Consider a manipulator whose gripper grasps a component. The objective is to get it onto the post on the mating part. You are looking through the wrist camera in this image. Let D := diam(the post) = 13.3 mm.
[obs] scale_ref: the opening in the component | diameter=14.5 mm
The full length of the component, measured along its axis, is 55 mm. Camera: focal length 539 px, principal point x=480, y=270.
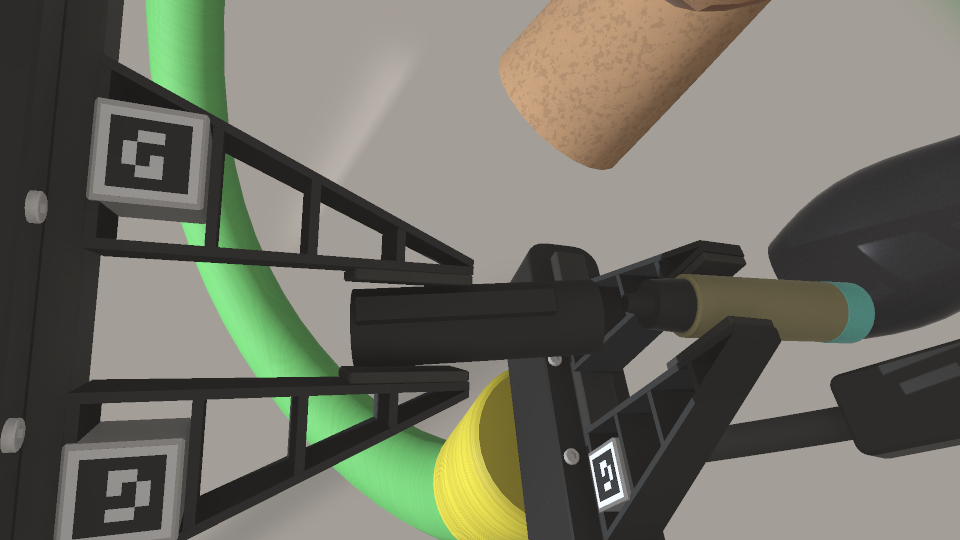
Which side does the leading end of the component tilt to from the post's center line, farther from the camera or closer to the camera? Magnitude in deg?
Closer, 5 degrees

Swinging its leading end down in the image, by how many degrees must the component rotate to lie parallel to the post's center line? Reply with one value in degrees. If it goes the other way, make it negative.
5

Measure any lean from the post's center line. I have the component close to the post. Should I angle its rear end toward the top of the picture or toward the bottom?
Top

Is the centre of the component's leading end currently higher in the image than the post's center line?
No

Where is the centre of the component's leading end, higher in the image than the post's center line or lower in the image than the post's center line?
Lower

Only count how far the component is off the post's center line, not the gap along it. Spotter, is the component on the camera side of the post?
No

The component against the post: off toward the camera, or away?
away

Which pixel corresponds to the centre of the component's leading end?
x=592, y=316

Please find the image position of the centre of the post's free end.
x=624, y=302

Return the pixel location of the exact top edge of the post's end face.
x=624, y=294

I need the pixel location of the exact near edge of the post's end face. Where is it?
x=628, y=303

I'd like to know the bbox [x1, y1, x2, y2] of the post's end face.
[620, 294, 628, 311]

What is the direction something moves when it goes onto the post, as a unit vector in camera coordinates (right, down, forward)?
[0.98, 0.05, 0.21]

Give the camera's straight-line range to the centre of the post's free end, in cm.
13.2 cm

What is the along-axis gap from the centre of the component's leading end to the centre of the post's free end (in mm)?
7.1 mm

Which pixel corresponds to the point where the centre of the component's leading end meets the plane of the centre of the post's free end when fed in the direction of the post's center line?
x=619, y=317

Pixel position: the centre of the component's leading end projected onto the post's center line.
x=596, y=301
